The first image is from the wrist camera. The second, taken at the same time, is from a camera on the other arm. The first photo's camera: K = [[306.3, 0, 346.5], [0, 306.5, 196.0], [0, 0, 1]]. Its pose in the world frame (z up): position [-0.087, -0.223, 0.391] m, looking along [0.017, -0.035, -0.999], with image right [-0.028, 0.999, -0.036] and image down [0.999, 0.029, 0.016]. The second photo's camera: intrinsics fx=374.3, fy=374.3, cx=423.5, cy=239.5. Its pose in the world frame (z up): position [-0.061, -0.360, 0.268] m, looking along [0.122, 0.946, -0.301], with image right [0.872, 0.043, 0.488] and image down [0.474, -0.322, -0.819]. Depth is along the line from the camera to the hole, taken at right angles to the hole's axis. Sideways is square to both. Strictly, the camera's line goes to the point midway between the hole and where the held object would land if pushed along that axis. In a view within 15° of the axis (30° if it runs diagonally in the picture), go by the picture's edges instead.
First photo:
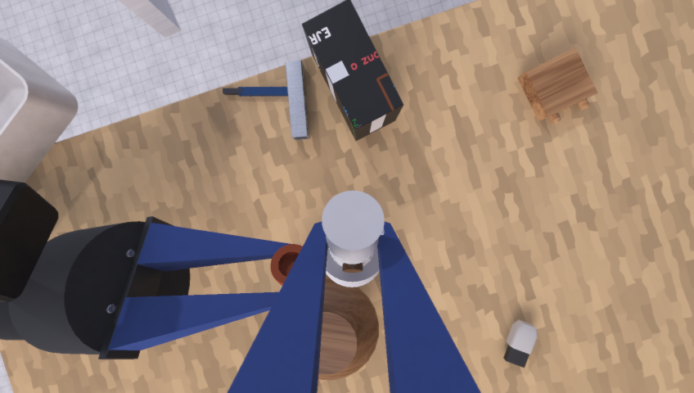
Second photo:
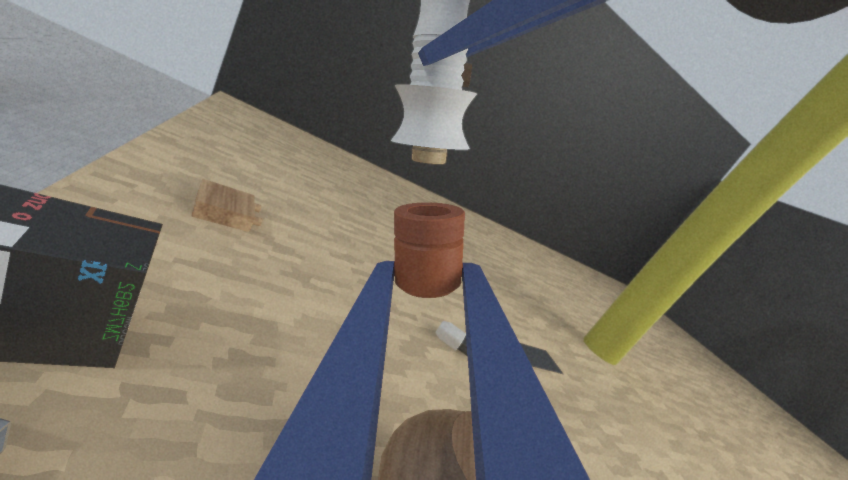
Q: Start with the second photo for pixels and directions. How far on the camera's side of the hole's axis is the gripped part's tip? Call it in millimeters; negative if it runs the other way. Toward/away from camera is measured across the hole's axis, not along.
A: -29.7
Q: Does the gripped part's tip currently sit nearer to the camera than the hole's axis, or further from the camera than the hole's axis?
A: Further
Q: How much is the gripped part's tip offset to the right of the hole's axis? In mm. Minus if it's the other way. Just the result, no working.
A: -0.6
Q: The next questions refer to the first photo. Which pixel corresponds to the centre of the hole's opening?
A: x=291, y=263
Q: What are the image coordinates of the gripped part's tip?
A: x=351, y=257
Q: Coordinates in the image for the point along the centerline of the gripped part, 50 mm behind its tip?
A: x=352, y=224
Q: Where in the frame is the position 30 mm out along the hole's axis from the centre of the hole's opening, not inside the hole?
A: x=277, y=244
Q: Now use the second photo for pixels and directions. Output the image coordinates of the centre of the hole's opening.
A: x=429, y=210
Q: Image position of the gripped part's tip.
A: x=428, y=161
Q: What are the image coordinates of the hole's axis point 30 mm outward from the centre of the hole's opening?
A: x=431, y=99
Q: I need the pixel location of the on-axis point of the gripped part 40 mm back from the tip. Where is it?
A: x=441, y=35
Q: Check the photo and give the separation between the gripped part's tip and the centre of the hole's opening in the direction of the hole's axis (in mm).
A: 10.2 mm
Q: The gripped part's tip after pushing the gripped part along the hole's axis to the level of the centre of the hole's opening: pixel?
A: x=428, y=189
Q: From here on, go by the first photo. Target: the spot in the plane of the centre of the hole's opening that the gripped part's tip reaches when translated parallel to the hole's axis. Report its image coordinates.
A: x=351, y=263
